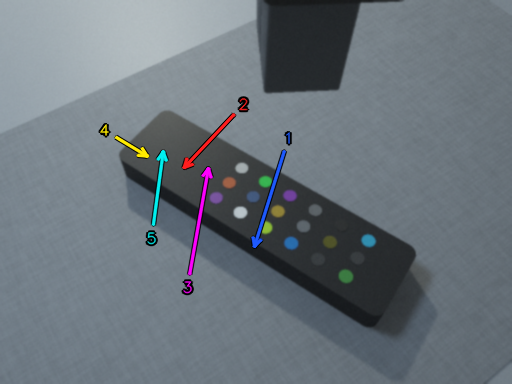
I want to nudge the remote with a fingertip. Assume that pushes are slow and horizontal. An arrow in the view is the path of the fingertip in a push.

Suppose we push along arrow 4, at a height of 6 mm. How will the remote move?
It slides along with almost no turn.
